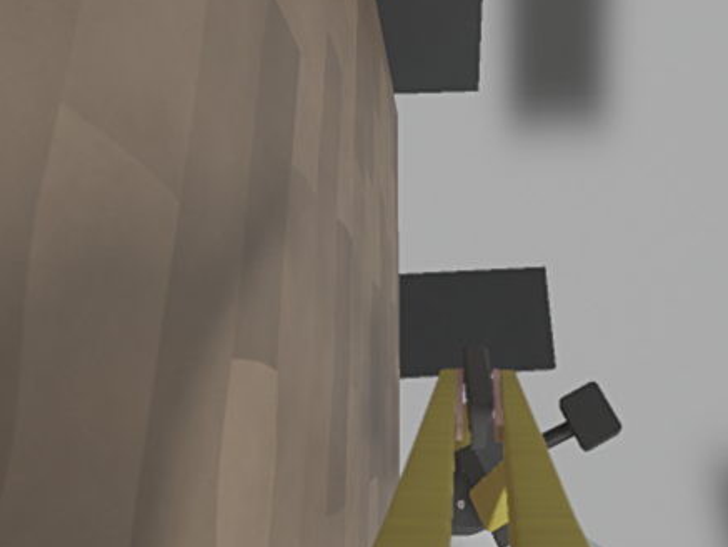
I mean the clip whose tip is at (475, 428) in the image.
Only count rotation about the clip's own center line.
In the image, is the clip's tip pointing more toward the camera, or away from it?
Away
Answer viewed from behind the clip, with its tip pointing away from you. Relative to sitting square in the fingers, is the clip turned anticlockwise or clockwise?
Anticlockwise
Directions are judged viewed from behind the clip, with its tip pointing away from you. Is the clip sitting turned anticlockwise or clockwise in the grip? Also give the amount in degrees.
6.7° anticlockwise
